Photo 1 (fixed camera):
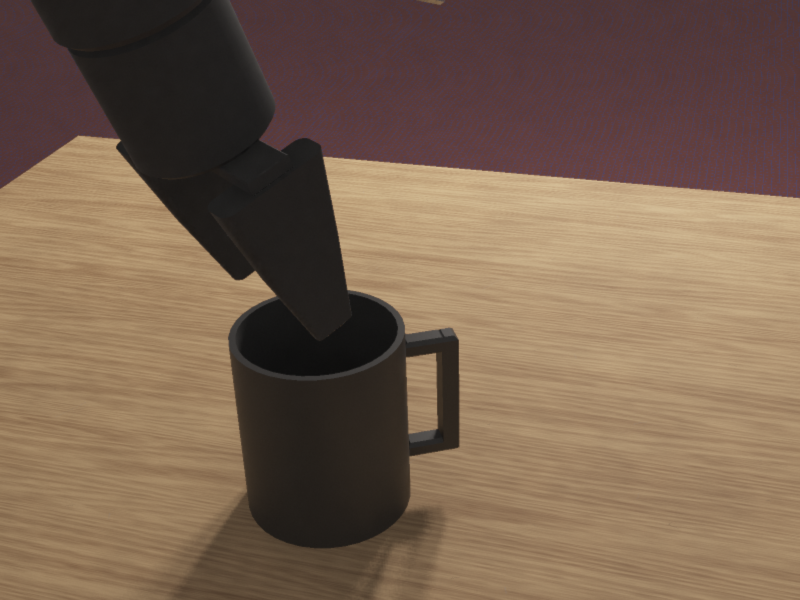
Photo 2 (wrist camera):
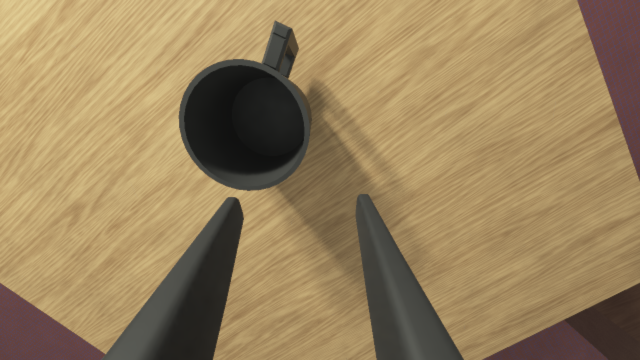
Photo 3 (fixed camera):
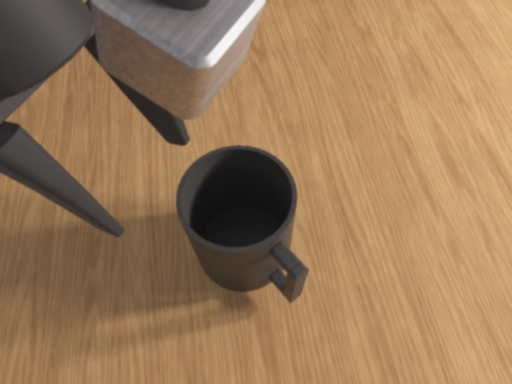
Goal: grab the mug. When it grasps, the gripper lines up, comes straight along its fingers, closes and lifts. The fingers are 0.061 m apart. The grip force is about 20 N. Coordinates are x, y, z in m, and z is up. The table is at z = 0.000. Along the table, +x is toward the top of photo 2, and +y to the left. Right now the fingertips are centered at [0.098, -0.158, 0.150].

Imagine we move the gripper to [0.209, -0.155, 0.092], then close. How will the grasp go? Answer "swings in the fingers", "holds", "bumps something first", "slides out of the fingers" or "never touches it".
never touches it

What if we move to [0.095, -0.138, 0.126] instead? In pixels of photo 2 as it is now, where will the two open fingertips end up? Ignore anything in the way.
[220, 195] and [317, 193]

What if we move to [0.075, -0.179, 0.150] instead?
[281, 243] and [390, 241]

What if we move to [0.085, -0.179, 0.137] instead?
[284, 218] and [386, 215]

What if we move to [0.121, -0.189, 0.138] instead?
[299, 158] and [409, 156]
